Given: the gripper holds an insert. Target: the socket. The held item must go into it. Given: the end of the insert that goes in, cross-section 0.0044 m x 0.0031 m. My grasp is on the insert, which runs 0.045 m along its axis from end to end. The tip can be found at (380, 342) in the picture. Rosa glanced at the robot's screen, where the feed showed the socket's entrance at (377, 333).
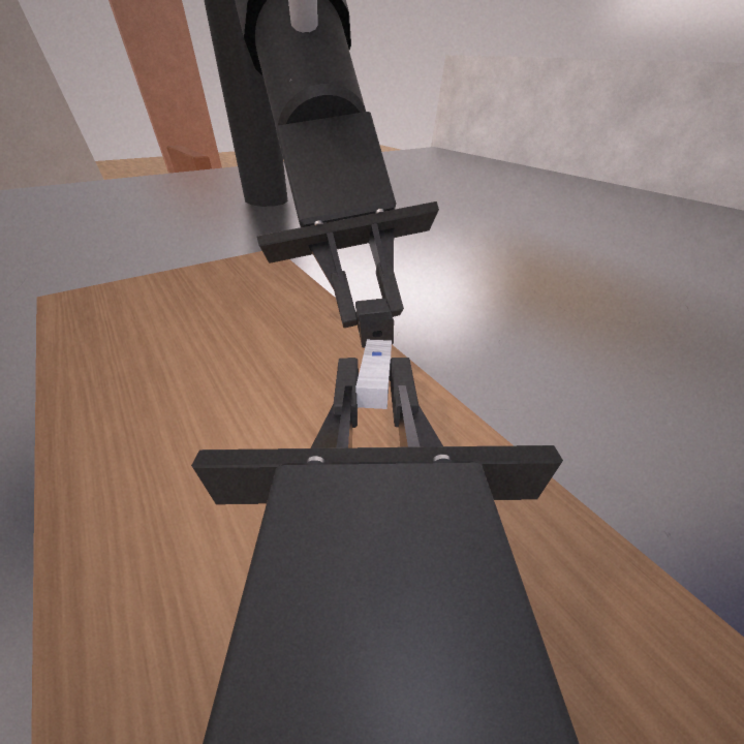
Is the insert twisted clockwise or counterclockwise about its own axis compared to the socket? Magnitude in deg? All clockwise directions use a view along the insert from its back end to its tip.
Can't tell exactly from this view: somewhere between 16° clockwise and 19° counterclockwise. A closer look or another angle would help.
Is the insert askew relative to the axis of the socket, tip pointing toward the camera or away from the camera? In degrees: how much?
away, 12°
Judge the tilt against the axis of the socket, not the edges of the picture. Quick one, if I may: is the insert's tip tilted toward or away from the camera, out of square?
Away
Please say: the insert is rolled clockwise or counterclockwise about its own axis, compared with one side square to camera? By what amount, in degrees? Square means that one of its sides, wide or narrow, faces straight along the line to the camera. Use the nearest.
Hard to tell from this view: somewhere between 10° clockwise and 24° counterclockwise. A closer look or another angle would help.
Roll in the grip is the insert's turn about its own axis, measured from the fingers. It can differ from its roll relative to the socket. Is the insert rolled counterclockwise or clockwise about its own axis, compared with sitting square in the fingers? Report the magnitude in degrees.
Hard to tell from this view: somewhere between 8° clockwise and 26° counterclockwise. I'd look again from closer, or from another side.
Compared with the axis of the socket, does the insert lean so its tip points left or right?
right
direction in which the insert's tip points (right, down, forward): [0.09, -0.53, 0.84]
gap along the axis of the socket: 8.0 mm
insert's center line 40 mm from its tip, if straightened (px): (397, 400)
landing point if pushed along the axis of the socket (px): (377, 333)
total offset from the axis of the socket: 0.2 mm
